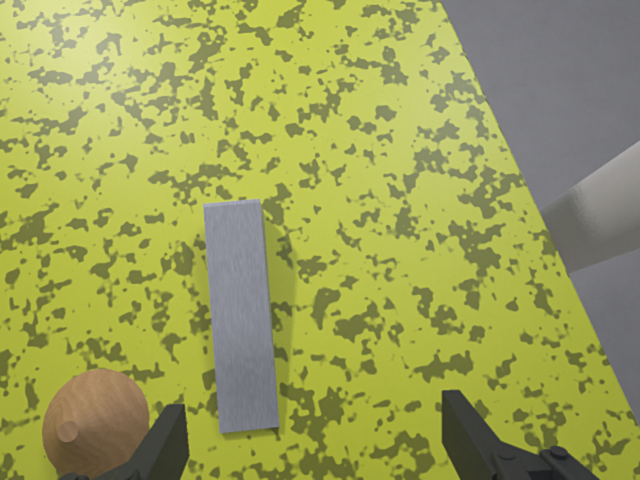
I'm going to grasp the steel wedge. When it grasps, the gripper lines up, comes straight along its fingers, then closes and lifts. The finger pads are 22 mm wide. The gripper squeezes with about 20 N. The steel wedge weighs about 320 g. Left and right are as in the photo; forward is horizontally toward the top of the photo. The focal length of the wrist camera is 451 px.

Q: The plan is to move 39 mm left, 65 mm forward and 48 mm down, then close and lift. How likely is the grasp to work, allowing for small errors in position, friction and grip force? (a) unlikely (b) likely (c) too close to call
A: b
